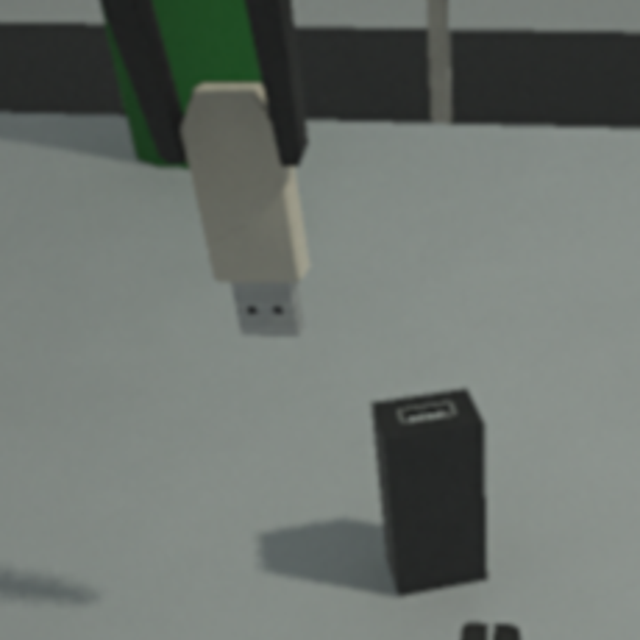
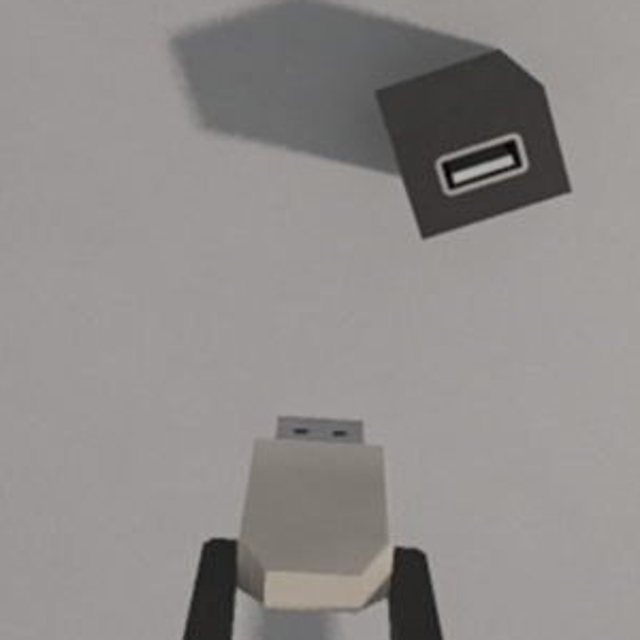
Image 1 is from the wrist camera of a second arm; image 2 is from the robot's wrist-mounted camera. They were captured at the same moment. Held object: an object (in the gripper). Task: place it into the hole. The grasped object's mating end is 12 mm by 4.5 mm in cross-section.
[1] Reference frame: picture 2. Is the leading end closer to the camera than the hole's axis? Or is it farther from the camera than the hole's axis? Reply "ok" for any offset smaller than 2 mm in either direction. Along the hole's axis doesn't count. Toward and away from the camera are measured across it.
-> farther
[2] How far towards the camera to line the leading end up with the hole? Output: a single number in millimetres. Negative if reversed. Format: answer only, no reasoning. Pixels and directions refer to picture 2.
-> 23
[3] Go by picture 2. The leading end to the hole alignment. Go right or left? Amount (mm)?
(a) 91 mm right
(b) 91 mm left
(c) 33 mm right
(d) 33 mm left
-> c
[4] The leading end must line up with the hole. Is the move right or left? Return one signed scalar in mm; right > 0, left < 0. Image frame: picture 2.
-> 33
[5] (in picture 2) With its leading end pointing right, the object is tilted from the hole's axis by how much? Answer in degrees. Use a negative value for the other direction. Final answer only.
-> 1
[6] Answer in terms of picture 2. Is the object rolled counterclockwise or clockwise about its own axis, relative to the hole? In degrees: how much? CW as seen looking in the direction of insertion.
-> clockwise, 22 degrees
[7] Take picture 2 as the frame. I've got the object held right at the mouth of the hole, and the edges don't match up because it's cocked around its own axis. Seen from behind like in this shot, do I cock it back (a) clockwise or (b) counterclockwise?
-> b
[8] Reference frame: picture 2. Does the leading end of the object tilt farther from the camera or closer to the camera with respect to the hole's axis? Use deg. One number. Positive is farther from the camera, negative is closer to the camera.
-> 0
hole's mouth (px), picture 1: [426, 412]
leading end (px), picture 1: [273, 331]
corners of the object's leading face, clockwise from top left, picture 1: [247, 326], [305, 326], [299, 337], [241, 336]
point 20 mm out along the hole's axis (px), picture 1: [422, 339]
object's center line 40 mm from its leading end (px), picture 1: [234, 125]
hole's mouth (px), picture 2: [481, 164]
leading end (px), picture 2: [319, 432]
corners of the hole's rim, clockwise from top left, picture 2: [439, 162], [515, 137], [523, 167], [448, 191]
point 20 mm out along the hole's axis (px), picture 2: [498, 191]
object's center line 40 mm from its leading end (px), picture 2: [314, 564]
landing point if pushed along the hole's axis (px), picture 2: [317, 348]
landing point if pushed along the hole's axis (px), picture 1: [297, 481]
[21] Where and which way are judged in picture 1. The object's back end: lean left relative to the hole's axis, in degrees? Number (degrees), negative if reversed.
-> 1
